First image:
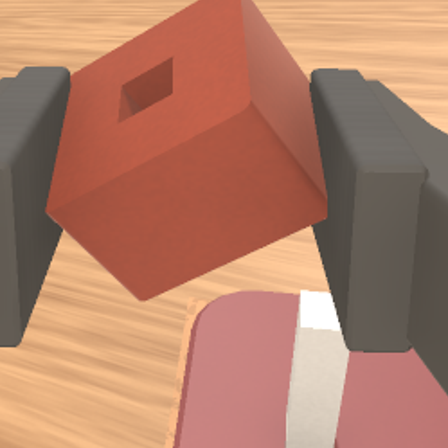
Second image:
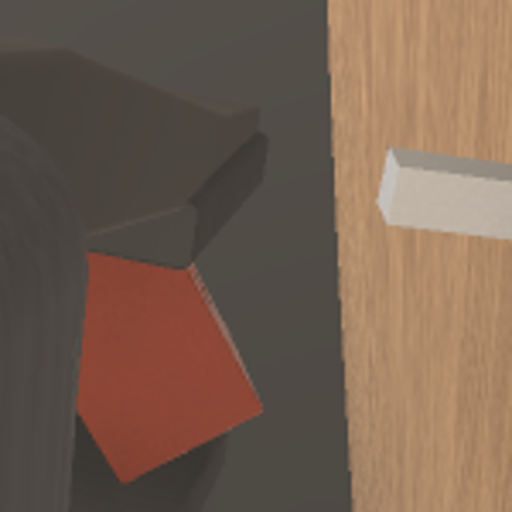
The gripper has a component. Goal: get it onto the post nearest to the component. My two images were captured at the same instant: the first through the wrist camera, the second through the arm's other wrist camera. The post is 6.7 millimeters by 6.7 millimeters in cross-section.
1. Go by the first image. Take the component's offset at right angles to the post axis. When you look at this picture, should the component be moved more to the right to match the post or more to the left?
right

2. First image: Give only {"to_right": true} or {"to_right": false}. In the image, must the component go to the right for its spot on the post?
{"to_right": true}

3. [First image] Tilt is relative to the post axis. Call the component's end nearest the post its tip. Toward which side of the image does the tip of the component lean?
Right

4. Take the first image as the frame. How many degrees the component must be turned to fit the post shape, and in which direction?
6° clockwise

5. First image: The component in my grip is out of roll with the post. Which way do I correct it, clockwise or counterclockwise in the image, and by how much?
Clockwise, by 6°.

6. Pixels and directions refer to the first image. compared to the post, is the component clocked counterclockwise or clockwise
counterclockwise

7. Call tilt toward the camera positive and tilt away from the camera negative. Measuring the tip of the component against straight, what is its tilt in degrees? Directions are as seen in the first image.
-10°

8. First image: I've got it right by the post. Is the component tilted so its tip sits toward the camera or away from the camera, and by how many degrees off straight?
Tip away from the camera, 10°
